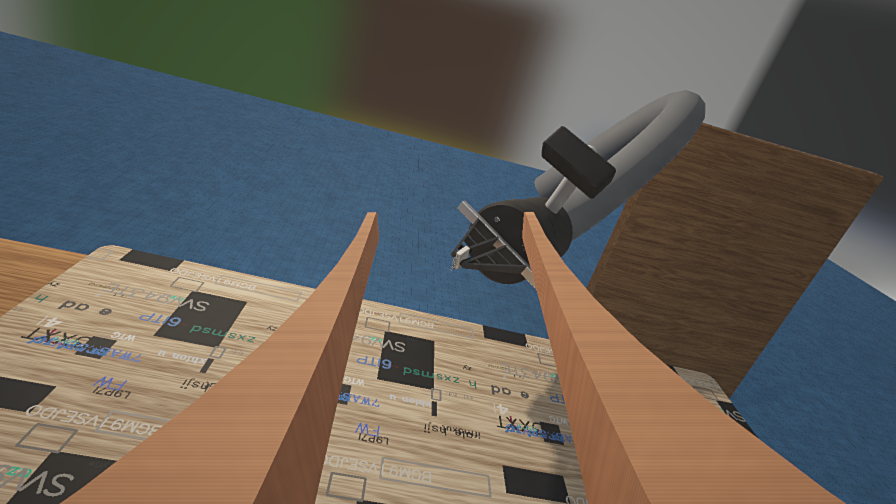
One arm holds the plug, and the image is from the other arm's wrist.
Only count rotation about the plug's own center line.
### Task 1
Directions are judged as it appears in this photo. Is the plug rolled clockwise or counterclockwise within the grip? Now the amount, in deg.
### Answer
Counterclockwise, 18°

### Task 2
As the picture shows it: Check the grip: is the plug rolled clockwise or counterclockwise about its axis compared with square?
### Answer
Counterclockwise

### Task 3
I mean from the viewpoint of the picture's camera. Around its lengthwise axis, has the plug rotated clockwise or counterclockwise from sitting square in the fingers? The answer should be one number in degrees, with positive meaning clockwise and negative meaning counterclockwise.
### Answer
-18
